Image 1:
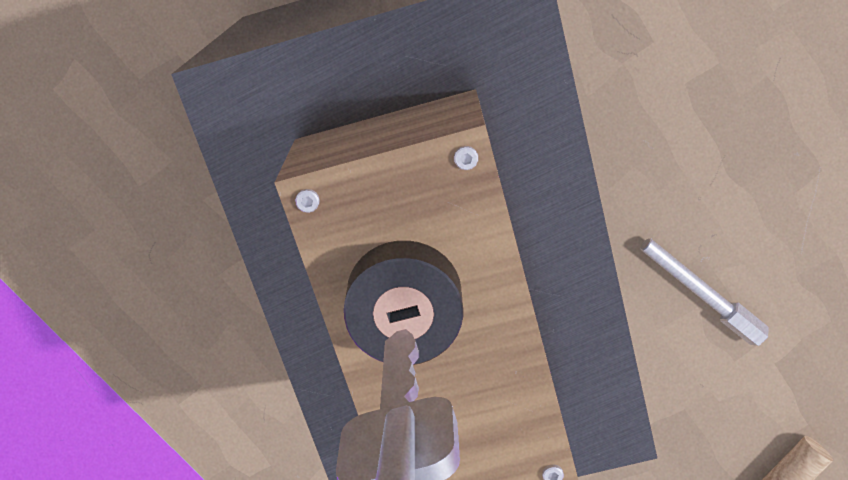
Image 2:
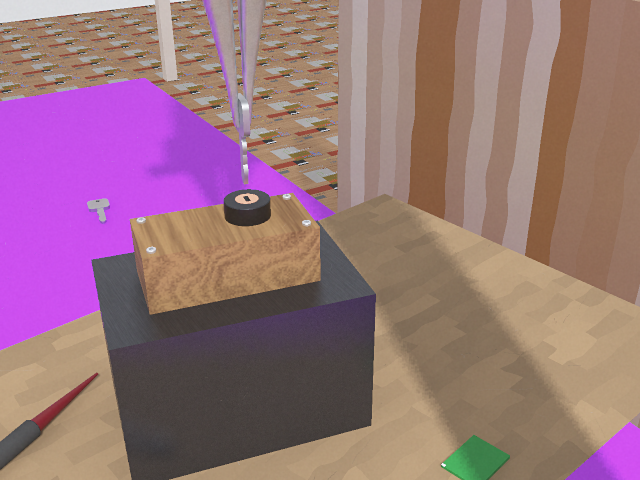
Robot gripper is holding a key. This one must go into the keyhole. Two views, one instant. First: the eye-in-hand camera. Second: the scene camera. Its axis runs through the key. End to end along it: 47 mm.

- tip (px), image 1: (402, 335)
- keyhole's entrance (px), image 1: (403, 314)
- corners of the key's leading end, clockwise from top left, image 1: (396, 331), (405, 328), (409, 338), (399, 341)
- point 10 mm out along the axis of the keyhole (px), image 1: (402, 336)
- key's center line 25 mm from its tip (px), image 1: (400, 403)
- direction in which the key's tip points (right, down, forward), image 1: [0.00, -0.38, 0.93]
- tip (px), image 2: (245, 183)
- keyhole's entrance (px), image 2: (246, 198)
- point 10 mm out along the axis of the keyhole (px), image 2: (245, 181)
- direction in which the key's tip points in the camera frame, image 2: [0.01, 0.88, 0.48]
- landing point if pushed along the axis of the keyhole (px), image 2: (246, 198)
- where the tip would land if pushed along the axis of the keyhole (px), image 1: (403, 314)

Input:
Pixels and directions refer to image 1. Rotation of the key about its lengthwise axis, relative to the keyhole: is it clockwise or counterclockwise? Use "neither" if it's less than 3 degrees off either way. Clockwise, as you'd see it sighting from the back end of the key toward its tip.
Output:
neither
